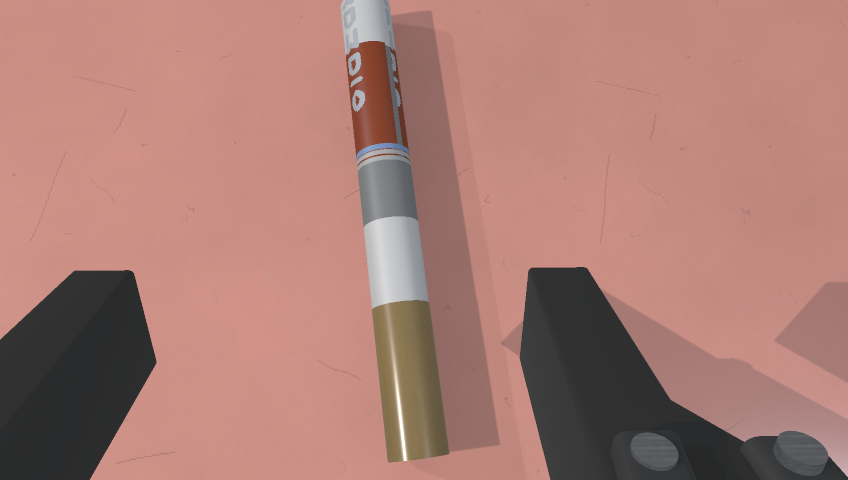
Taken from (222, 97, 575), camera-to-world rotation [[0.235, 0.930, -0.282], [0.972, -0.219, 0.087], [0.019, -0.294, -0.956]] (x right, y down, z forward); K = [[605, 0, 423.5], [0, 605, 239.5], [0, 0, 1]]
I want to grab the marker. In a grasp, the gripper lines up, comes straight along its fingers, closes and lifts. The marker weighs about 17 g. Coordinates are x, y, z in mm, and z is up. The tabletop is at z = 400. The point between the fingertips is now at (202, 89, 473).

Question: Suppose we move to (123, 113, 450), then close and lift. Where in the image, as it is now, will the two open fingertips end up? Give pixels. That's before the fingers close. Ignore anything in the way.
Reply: (251, 0) and (512, 1)

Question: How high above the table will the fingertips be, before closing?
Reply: 50 mm

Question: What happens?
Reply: The fingers miss it, and close on air.
